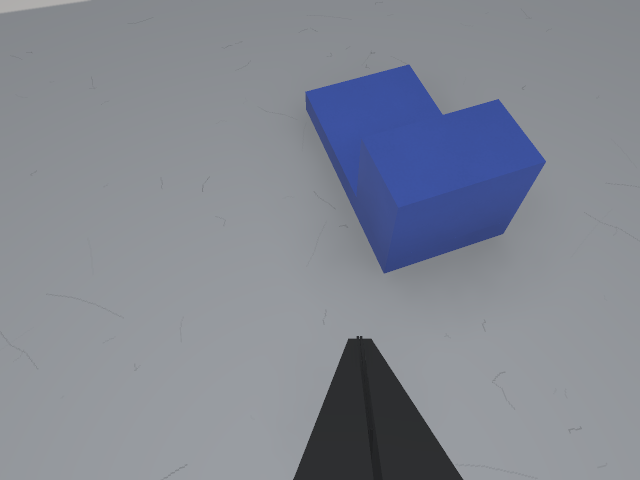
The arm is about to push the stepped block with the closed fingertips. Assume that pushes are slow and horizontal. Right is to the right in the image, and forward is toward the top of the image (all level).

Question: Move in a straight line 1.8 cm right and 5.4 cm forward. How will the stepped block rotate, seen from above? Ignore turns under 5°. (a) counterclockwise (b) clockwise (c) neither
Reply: c

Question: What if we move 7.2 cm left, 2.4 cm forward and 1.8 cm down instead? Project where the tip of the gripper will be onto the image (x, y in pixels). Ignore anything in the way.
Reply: [164, 311]

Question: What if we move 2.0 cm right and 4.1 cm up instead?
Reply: [448, 307]

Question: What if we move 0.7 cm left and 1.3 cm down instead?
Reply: [336, 368]

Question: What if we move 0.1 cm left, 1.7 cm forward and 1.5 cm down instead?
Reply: [351, 322]
